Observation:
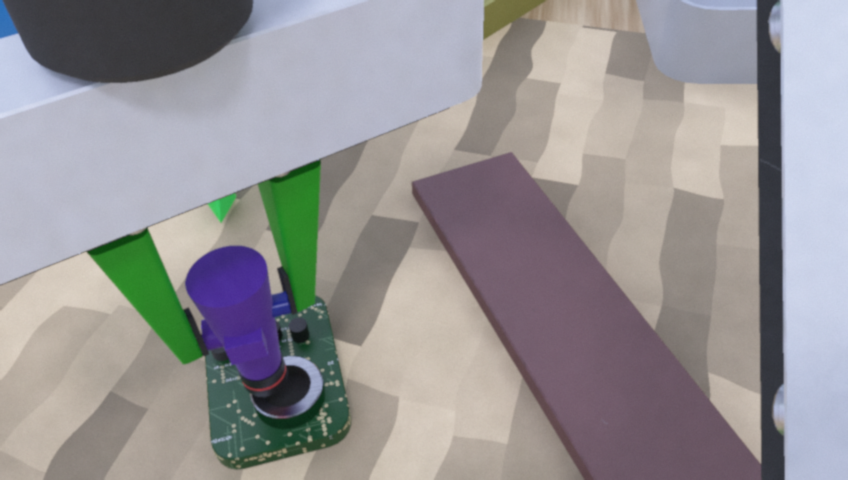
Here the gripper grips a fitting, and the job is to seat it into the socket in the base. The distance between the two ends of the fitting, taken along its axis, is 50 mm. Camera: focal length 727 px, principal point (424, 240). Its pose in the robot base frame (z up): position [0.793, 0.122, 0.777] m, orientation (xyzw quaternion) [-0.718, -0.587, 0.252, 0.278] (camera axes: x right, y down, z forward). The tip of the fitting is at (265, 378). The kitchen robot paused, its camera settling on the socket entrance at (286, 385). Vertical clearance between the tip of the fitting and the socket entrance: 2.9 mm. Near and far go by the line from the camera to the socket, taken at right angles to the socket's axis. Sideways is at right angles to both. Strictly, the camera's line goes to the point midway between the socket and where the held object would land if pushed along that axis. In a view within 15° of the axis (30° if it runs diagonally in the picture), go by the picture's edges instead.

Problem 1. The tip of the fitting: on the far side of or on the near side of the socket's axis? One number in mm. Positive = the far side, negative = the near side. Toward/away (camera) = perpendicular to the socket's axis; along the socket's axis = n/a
3.3

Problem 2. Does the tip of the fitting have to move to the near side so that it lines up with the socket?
Yes

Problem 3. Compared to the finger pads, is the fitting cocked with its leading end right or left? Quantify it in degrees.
Right, 1°

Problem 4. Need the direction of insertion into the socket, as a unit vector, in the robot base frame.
[0.00, 0.00, -1.00]

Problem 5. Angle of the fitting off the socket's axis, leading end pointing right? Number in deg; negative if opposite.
1

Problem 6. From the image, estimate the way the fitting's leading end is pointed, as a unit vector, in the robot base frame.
[-0.01, 0.02, -1.00]

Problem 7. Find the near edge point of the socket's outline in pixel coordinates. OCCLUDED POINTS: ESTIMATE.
(292, 405)

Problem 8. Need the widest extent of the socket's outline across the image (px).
51 px

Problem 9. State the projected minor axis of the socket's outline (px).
40 px

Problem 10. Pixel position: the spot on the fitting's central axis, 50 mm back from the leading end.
(226, 275)

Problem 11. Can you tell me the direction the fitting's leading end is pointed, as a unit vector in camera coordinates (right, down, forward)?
[0.05, 0.69, 0.72]

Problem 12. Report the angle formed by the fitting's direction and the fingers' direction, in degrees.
1°

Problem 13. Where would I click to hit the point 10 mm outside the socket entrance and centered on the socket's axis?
(280, 367)

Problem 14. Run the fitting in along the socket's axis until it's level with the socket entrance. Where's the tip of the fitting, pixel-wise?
(267, 383)

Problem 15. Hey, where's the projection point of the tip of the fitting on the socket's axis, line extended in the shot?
(284, 380)
